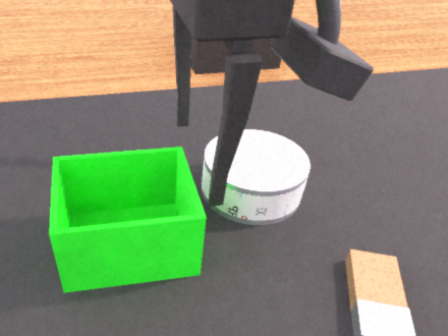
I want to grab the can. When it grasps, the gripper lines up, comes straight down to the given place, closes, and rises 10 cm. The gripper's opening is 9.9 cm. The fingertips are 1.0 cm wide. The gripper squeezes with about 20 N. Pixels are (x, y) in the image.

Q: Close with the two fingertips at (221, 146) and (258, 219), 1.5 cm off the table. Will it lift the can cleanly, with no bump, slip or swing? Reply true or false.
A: true
